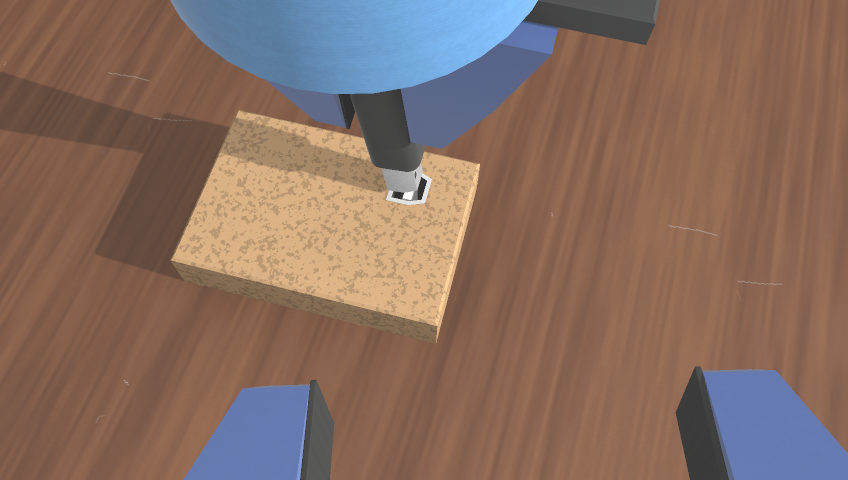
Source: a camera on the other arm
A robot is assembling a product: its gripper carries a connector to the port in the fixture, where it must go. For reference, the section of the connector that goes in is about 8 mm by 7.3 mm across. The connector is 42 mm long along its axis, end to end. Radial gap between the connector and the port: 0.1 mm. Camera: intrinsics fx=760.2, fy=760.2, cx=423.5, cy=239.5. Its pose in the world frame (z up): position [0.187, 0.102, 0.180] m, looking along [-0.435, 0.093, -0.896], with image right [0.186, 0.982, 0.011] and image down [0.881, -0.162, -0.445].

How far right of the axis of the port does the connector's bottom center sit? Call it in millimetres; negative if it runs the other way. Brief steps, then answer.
Bottom at [406, 179], port at [410, 186]
Gap along the axis ≈ 3.2 mm
Pushed straight in, it lands at [406, 186]
Its miss has a component of 3.7 px left
Scale that way ≈ 3.94 px/mm
Offset = 3.7 / 3.94 = 0.9 mm
=> -0.9
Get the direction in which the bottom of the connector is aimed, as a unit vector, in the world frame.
[0.06, 0.12, -0.99]
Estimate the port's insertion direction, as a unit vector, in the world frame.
[0.00, 0.00, -1.00]
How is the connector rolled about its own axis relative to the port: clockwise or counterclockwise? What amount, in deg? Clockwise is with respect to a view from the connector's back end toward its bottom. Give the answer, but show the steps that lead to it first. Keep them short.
Across its bottom, its midline runs from [392, 177] to [420, 181]
Matched to the port, that would run from [392, 177] to [420, 181]
So it's rolled about 0°
=> 0°
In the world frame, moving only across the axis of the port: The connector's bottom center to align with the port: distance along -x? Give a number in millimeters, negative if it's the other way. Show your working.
Move right ≈ 0.9 mm, along [0.16, 0.99, 0.00]
Move farther from the camera ≈ -0.3 mm, along [-0.99, 0.16, 0.00]
x: 0.9 × 0.16 + -0.3 × -0.99 = 0.4 mm
=> -0.4
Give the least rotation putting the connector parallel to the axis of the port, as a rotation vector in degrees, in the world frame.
[-7, 3, 0]
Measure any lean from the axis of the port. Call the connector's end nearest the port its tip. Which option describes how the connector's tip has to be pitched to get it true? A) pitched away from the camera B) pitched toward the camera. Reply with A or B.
A
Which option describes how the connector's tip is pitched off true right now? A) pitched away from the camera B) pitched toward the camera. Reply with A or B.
B
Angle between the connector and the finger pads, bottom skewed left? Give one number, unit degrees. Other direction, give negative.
-8
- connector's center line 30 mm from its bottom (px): [386, 104]
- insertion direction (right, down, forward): [-0.01, 0.44, 0.90]
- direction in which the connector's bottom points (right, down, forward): [0.12, 0.47, 0.87]
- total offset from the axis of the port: 1.0 mm
